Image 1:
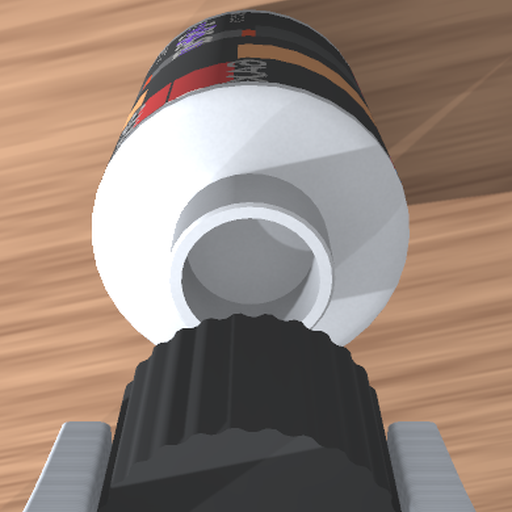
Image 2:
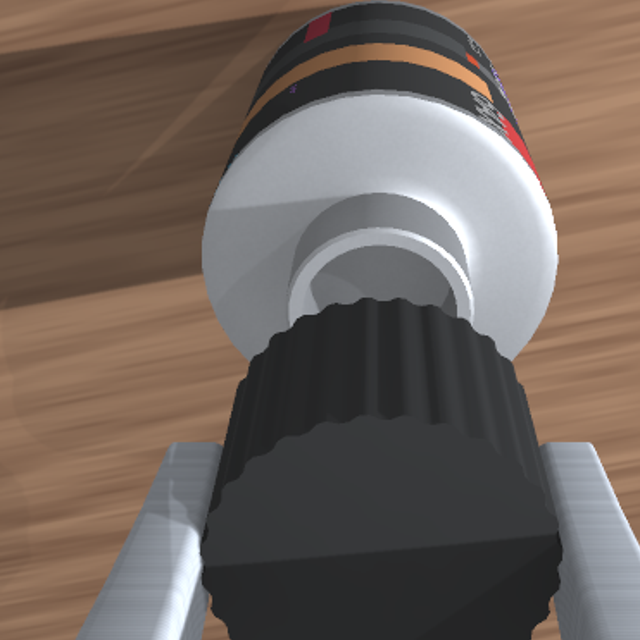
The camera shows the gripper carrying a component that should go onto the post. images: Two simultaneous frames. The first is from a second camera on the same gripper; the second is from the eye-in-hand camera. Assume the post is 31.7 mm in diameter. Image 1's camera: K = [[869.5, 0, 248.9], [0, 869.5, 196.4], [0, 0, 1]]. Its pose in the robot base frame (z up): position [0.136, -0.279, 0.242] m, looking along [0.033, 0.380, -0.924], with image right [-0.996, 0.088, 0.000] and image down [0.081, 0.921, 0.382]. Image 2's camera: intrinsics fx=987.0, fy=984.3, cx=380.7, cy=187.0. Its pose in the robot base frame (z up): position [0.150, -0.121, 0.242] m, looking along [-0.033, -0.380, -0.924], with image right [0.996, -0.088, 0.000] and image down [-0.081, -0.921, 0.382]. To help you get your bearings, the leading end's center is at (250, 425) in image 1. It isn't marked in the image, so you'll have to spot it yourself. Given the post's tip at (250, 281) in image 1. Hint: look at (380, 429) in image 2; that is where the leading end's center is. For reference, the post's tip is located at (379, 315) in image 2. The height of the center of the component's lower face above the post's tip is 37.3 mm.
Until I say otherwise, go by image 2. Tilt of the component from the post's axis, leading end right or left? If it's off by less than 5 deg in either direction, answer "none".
none

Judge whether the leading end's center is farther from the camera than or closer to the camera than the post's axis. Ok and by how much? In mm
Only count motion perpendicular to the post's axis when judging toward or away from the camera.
4.3 mm closer

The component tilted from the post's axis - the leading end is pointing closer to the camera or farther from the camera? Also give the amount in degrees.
1.0 deg farther
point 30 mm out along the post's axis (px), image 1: (251, 373)
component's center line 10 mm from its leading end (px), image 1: (249, 471)
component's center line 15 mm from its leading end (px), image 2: (381, 505)
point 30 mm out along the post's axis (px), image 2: (379, 423)
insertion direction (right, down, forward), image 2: [0.00, -0.38, 0.92]
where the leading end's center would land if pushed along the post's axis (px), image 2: (380, 292)
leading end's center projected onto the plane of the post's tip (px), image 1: (249, 302)

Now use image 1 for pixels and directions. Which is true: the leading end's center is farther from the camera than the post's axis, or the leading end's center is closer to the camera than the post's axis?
farther

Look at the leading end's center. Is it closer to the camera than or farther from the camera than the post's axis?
farther
